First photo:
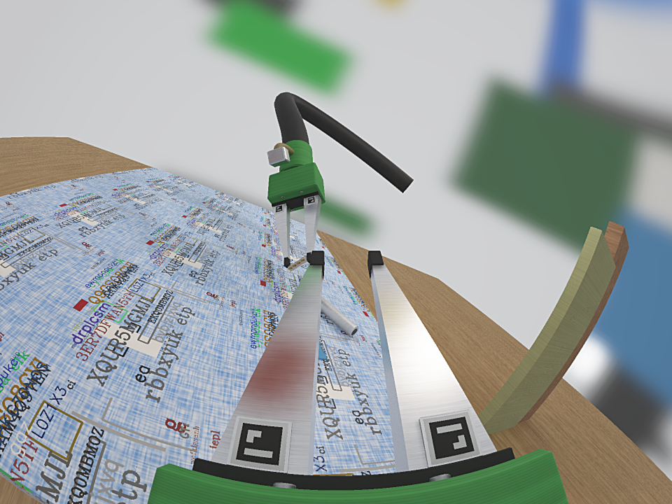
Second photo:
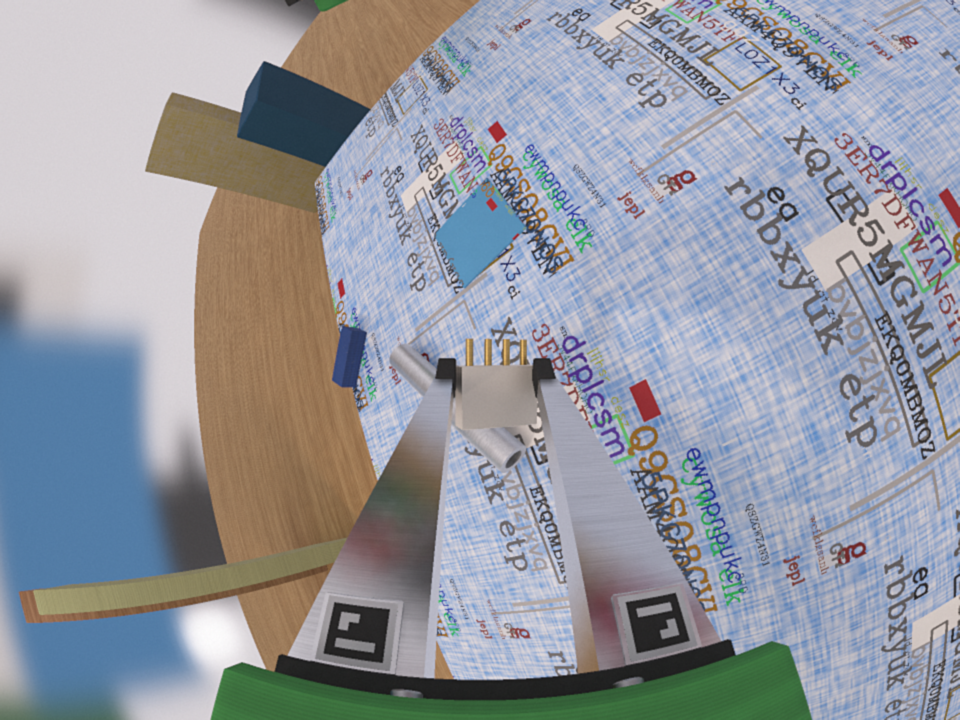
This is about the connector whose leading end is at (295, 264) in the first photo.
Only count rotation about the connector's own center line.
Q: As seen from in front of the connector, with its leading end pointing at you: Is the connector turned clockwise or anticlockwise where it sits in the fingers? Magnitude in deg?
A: Anticlockwise, 20°

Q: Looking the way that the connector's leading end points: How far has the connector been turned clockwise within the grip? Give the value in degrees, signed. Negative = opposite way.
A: +20
